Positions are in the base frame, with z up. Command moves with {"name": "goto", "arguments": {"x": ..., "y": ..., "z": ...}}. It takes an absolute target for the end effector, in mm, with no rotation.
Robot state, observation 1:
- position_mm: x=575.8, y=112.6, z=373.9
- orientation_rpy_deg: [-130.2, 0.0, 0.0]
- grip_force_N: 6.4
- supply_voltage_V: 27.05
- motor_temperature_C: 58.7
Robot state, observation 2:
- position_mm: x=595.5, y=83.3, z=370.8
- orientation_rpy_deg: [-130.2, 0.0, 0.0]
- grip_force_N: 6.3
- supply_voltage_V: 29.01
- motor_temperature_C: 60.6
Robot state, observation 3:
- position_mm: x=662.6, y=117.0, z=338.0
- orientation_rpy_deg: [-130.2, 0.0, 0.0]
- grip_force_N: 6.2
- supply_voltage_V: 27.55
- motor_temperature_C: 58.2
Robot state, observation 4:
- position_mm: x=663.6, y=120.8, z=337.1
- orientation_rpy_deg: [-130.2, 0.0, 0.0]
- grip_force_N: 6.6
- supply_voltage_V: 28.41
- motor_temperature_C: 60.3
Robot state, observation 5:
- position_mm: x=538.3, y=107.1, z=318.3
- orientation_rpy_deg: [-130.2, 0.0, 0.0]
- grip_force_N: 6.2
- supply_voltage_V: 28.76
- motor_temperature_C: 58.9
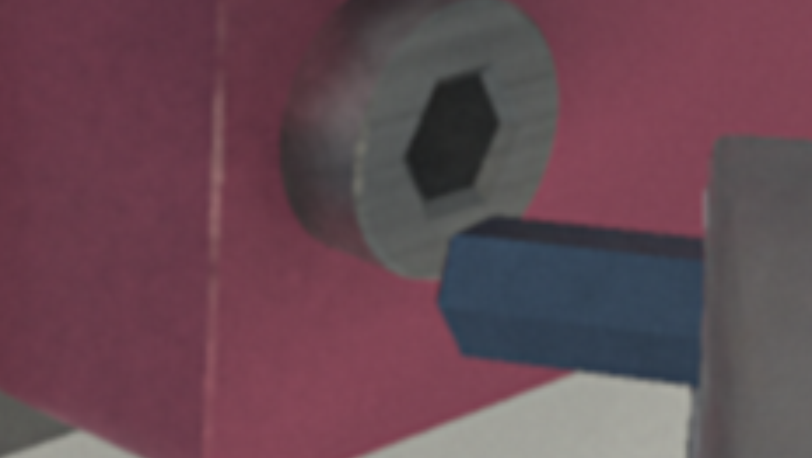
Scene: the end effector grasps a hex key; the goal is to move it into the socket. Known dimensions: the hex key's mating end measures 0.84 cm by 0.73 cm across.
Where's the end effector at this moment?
x=538.3, y=107.1, z=318.3
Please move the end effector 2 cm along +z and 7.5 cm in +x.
{"name": "goto", "arguments": {"x": 613.3, "y": 107.1, "z": 338.3}}
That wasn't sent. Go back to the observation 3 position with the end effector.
{"name": "goto", "arguments": {"x": 662.6, "y": 117.0, "z": 338.0}}
